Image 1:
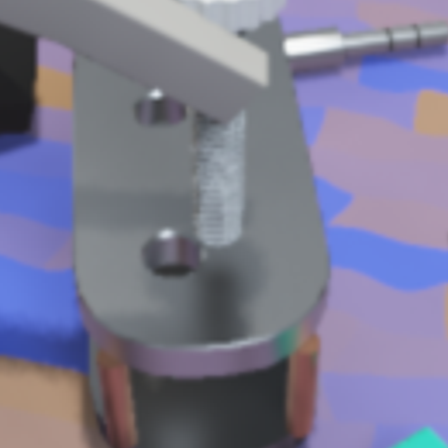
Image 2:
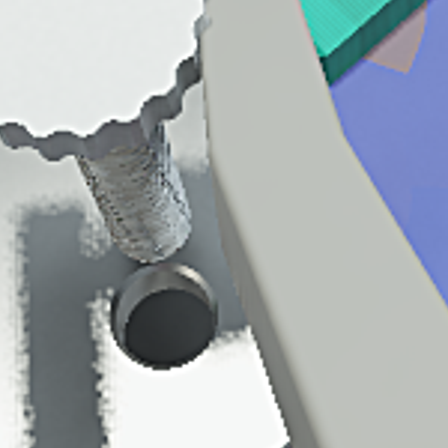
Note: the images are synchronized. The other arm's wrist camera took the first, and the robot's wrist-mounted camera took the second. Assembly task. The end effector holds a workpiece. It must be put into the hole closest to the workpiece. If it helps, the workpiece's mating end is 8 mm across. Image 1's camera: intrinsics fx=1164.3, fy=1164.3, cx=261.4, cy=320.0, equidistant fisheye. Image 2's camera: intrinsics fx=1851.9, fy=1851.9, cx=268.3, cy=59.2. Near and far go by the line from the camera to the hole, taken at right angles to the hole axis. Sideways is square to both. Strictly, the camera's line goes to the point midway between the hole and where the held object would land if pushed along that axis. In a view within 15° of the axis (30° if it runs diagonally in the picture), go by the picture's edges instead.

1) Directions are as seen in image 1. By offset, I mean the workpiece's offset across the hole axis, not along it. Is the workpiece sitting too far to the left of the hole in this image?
No
